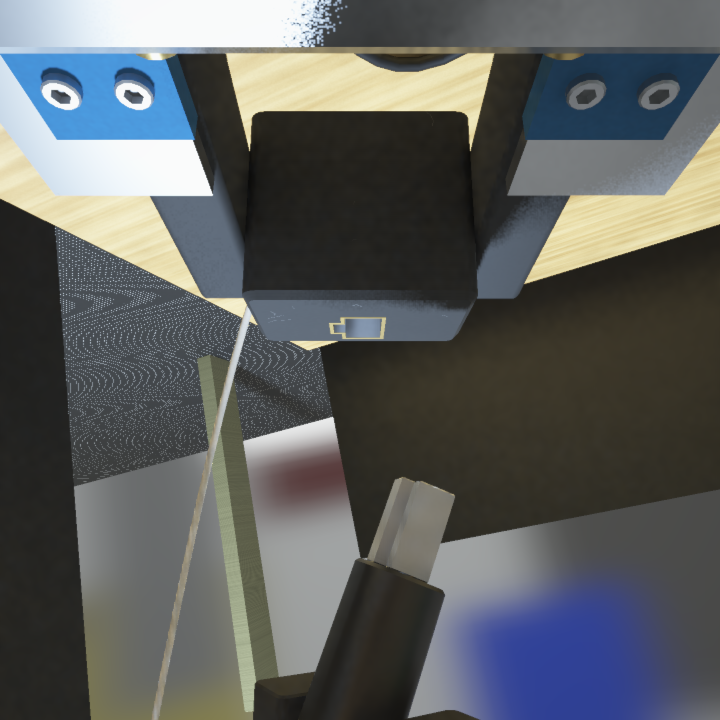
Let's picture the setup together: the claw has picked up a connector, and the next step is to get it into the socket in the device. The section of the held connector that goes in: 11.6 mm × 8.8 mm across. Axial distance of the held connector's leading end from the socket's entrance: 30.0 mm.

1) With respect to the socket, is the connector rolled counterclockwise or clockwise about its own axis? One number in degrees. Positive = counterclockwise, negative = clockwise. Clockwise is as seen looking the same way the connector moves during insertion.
-12
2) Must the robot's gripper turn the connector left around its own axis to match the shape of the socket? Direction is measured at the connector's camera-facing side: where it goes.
Yes
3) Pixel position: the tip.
[427, 489]
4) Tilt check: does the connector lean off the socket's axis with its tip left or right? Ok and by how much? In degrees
Right, 20°
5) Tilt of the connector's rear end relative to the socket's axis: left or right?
Left
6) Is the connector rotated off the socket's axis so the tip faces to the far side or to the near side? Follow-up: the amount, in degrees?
Far side, 6°
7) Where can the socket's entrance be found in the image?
[363, 328]
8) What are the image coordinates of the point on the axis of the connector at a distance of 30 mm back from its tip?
[368, 665]
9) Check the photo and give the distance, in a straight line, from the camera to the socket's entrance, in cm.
11.3 cm
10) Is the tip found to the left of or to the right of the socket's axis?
Right
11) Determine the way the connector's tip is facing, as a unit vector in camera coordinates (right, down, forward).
[0.35, -0.88, 0.31]
